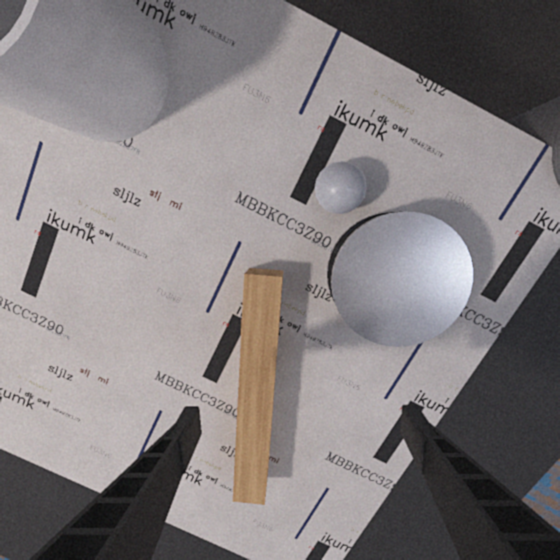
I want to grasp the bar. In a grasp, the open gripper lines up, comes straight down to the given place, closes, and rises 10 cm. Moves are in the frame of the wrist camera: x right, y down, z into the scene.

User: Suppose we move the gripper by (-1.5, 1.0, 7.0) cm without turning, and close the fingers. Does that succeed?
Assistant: Yes.
